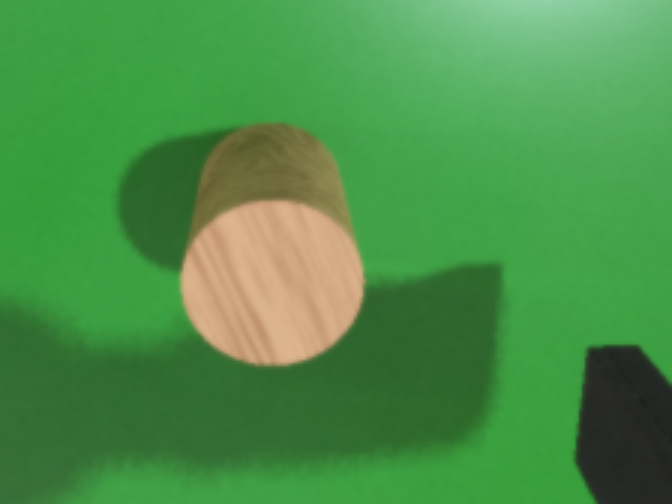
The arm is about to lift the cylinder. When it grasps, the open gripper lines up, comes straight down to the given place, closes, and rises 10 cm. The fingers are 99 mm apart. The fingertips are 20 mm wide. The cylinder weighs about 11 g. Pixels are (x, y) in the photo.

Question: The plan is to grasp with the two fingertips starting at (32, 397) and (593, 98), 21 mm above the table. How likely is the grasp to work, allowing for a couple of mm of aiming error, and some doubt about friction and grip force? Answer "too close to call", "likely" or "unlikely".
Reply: likely
